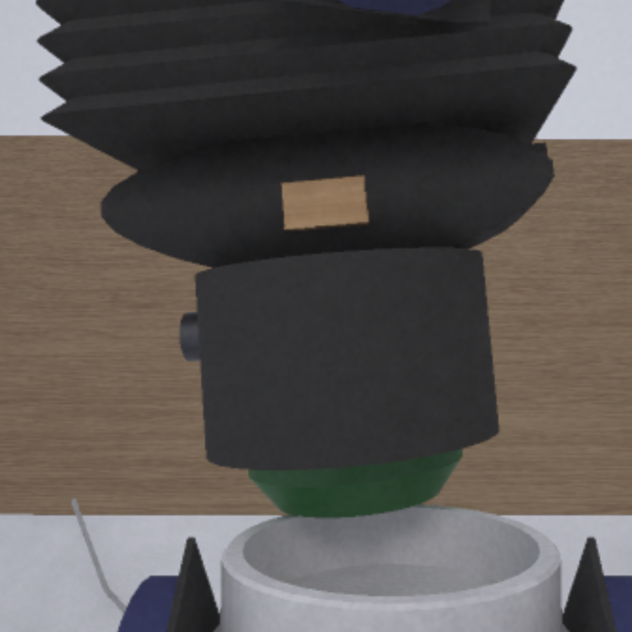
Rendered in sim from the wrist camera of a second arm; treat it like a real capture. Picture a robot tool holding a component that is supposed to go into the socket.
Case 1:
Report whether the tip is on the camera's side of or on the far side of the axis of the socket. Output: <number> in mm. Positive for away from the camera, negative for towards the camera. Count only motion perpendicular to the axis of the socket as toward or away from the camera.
15.9

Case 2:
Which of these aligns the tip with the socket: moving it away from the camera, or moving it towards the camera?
towards

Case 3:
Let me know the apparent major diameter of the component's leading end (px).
163

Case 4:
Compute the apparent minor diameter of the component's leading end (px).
37

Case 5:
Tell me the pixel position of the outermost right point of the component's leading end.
(439, 488)

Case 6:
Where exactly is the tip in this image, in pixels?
(359, 495)

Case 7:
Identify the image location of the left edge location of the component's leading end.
(277, 503)

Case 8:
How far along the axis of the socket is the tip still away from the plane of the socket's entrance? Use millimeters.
1.4 mm

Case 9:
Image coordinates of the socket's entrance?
(391, 542)

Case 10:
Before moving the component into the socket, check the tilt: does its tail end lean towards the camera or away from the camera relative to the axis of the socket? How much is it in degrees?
0 degrees

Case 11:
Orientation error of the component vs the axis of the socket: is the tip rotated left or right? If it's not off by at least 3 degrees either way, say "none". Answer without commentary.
right
